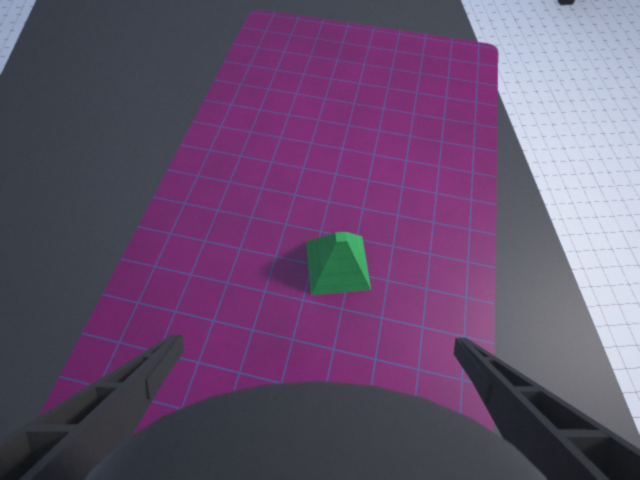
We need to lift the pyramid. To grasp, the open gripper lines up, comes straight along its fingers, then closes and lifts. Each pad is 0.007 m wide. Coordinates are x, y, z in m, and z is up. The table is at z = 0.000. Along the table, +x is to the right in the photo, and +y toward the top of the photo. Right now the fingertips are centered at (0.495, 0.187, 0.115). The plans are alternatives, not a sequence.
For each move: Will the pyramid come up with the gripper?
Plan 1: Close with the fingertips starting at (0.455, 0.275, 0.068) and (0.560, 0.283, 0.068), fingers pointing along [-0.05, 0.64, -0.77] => No
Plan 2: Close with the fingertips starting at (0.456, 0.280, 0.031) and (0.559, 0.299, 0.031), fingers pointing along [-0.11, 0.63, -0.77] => No
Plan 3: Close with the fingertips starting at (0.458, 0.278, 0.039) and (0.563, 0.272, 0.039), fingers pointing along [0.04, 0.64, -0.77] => Yes
